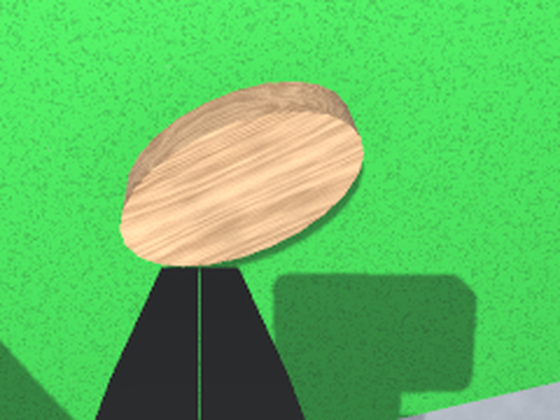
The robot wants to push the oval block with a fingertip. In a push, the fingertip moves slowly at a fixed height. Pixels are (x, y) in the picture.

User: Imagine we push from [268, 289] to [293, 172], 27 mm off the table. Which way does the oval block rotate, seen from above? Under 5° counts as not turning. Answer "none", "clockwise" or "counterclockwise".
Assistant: counterclockwise
